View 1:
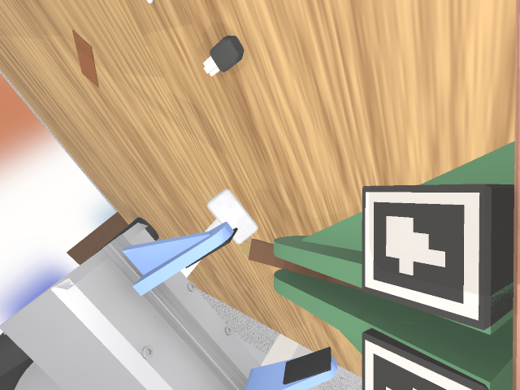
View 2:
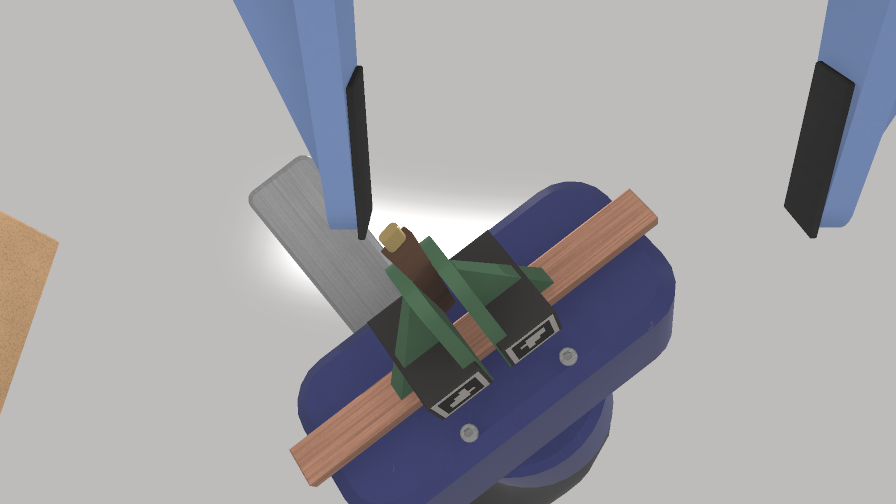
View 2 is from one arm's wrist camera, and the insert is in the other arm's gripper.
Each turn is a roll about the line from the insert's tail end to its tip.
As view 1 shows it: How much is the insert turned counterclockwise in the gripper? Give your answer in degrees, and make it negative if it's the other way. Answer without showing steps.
-12
